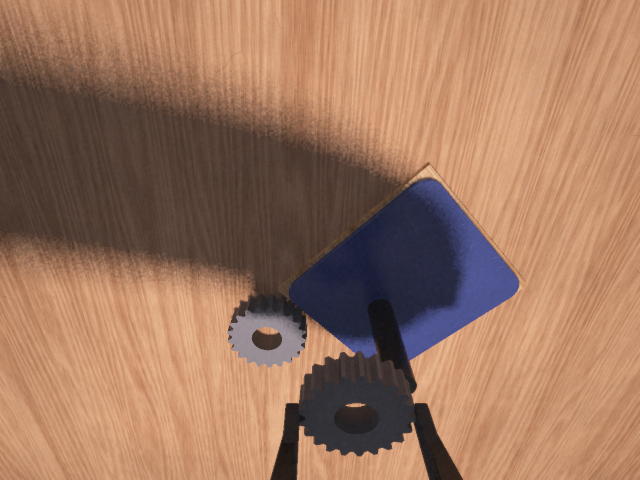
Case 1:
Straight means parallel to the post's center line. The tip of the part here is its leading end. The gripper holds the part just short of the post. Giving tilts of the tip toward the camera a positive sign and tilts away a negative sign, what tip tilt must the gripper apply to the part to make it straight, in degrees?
+2°
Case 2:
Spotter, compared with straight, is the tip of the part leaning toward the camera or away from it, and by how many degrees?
Away from the camera, 2°
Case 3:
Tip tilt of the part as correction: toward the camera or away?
As correction, the tip should be tilted 2° toward the camera.
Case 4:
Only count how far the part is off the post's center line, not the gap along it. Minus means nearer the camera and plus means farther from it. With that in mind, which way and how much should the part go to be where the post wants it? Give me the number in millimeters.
+4.2 mm
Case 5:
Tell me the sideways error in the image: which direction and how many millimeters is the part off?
Left, 18.0 mm
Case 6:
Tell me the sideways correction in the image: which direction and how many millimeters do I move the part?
Right, 18.0 mm
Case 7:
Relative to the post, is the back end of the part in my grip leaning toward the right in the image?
No
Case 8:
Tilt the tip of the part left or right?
Left
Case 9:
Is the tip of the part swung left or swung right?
It's swung right.
